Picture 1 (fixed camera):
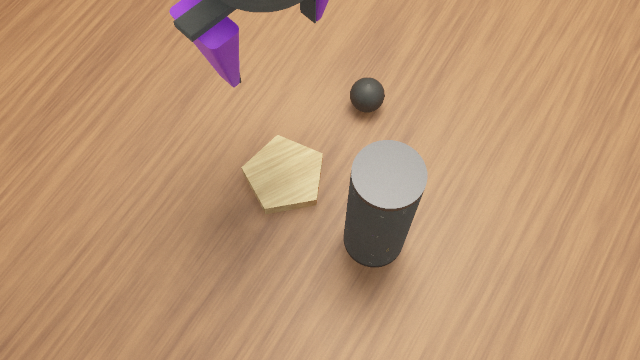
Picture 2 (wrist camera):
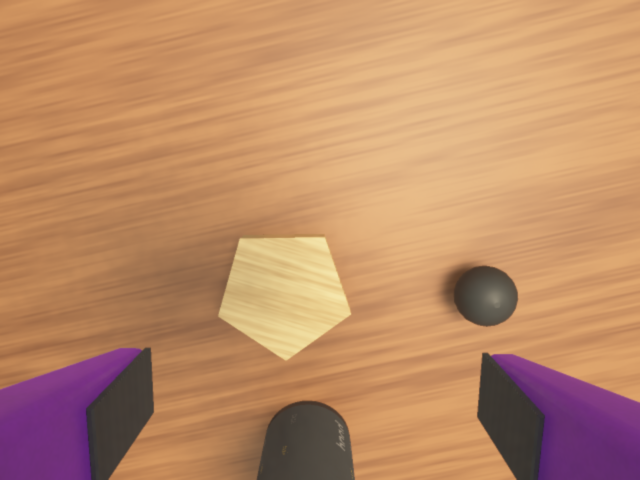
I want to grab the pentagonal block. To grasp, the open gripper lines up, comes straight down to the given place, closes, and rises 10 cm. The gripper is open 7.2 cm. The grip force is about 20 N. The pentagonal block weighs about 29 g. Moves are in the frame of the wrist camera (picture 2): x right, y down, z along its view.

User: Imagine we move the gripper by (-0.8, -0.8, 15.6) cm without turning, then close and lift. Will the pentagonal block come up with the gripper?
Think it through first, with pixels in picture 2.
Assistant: Open fingertips: (243, 280) and (367, 282)
Their height above the table: 0.3 cm
Way in: a finger hits the pentagonal block at (238, 296).
Answer: No.

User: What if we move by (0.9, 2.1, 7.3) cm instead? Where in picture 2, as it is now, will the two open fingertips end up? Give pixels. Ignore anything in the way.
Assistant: (249, 374) and (434, 376)

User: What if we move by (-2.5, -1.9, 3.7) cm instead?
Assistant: (118, 277) and (353, 281)
